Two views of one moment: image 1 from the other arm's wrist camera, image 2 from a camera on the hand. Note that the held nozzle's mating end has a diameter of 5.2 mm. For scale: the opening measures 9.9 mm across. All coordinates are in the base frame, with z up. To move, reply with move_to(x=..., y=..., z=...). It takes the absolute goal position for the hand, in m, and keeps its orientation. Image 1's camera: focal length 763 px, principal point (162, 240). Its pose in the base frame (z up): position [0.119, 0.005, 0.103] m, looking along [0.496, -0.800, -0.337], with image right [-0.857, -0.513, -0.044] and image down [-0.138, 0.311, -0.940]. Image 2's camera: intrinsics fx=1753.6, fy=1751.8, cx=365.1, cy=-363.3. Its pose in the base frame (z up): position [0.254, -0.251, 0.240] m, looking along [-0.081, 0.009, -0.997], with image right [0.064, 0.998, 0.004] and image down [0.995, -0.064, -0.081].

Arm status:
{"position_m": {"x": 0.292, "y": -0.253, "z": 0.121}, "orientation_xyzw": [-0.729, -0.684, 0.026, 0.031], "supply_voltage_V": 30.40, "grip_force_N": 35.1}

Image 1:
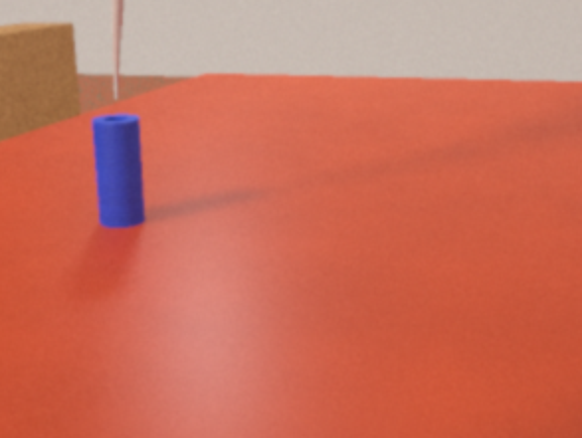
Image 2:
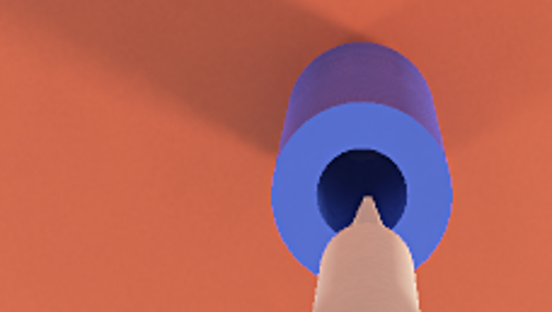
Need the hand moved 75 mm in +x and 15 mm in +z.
move_to(x=0.367, y=-0.253, z=0.136)
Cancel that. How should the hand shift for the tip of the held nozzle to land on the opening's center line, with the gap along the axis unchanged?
move_to(x=0.293, y=-0.254, z=0.121)
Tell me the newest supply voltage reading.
30.40 V
